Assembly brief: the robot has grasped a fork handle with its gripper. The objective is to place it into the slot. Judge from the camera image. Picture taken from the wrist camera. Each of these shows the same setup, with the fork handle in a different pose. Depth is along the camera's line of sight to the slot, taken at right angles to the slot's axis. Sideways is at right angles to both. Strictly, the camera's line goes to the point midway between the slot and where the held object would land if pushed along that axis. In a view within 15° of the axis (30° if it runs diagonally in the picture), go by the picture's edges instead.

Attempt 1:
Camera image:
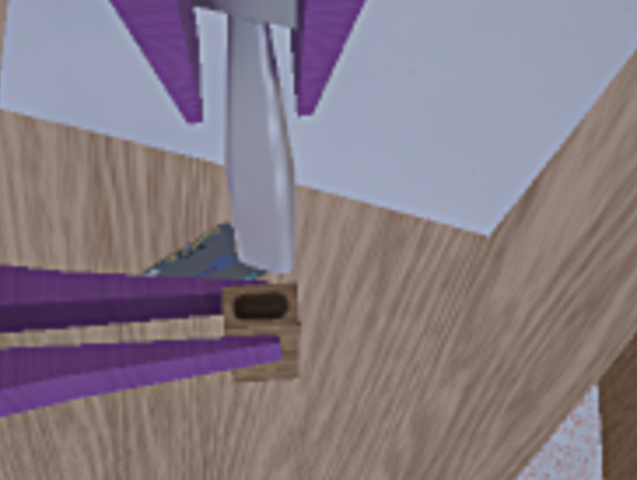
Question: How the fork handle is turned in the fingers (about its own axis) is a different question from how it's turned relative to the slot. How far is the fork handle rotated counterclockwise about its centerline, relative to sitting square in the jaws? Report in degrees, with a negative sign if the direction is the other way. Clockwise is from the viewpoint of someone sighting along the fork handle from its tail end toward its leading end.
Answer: -21.1

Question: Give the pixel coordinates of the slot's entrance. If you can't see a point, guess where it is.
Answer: [260, 306]

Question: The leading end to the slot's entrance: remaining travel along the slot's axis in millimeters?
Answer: Hard to tell at this size: about 17 to 44 mm. A closer look would settle it.

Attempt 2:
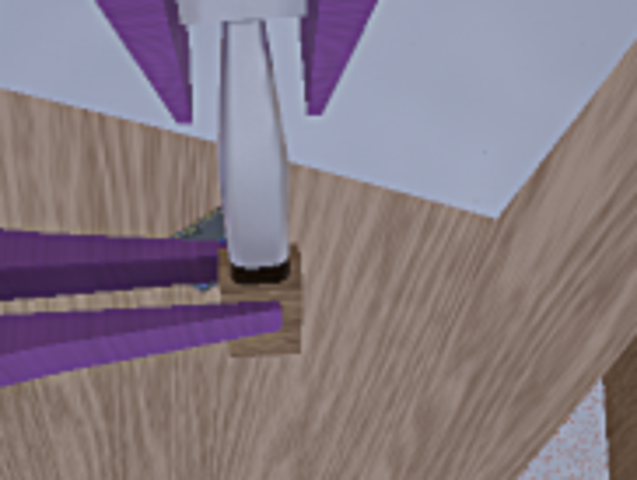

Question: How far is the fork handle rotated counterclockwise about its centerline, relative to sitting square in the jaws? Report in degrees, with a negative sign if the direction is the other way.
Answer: 0.0

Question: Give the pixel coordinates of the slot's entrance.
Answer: [259, 269]

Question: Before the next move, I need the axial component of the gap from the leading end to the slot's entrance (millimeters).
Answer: 6.1

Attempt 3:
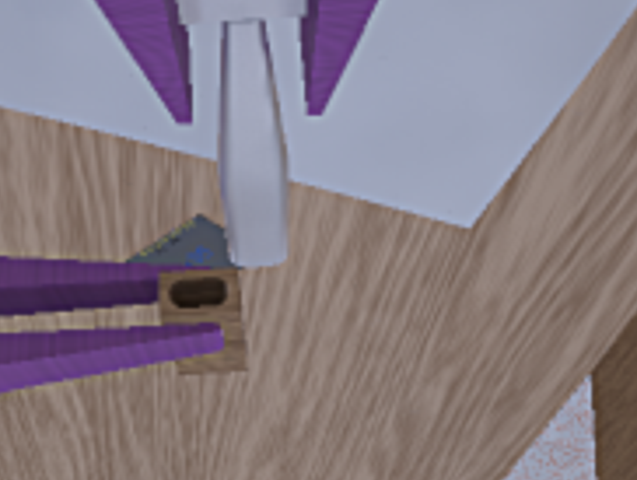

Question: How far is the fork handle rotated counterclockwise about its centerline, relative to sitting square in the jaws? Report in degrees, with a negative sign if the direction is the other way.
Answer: 0.0

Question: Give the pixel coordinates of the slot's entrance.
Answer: [198, 292]

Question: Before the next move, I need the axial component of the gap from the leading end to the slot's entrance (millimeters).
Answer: 14.1

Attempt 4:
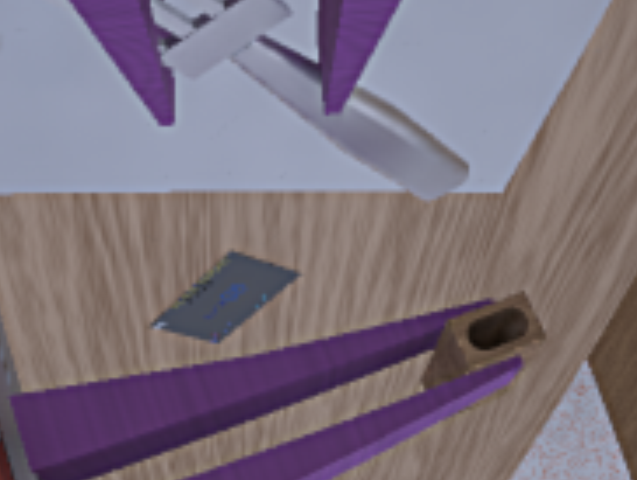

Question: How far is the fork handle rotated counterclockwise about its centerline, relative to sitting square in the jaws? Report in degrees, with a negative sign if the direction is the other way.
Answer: 18.1

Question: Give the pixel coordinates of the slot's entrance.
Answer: [498, 328]

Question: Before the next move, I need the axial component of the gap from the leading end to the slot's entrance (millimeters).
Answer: 6.0

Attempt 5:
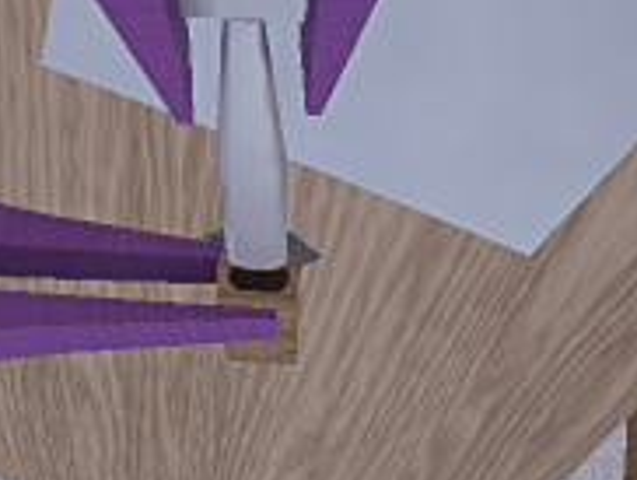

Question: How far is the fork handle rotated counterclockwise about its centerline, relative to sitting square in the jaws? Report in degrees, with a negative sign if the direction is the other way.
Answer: -7.4

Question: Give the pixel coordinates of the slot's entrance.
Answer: [259, 276]

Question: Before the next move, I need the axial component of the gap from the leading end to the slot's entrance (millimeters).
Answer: 9.5

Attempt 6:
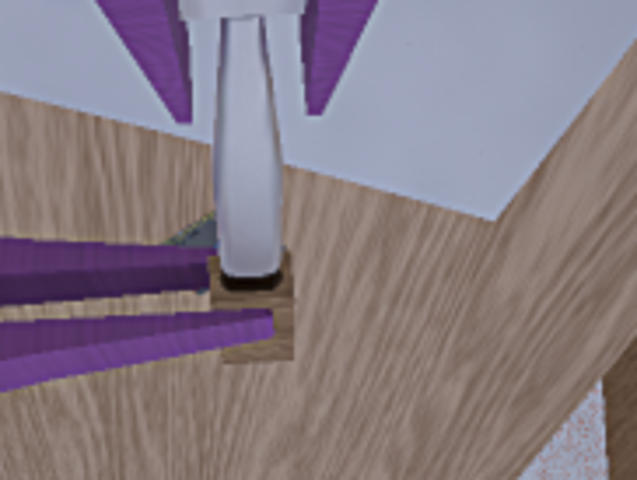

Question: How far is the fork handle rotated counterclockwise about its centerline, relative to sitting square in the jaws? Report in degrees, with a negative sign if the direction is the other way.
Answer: 0.0

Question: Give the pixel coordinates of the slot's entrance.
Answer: [251, 276]

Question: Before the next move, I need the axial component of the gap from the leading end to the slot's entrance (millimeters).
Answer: 4.2

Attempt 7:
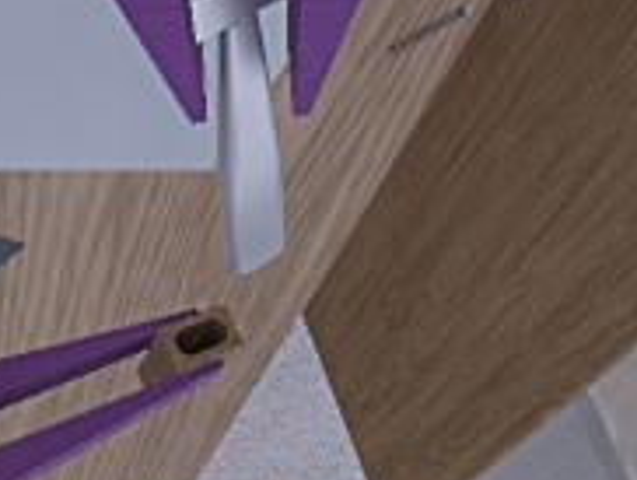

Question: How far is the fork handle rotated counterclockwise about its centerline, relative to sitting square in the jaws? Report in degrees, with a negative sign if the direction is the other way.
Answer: 29.0

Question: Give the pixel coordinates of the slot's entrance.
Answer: [201, 336]

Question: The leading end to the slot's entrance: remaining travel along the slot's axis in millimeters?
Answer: Hard to tell at this size: about 26 to 53 mm. A closer look would settle it.

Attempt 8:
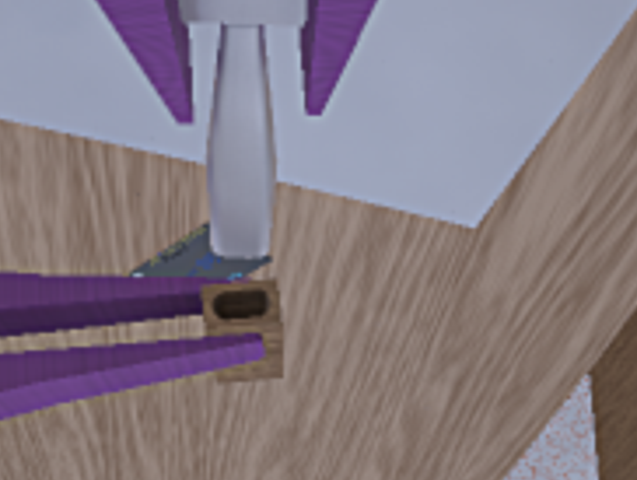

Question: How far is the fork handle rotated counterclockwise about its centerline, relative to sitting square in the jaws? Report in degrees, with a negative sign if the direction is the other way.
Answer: -5.6

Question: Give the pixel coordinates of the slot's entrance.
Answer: [241, 304]

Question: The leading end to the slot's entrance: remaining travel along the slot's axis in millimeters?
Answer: Hard to tell at this size: about 11 to 37 mm. A closer look would settle it.
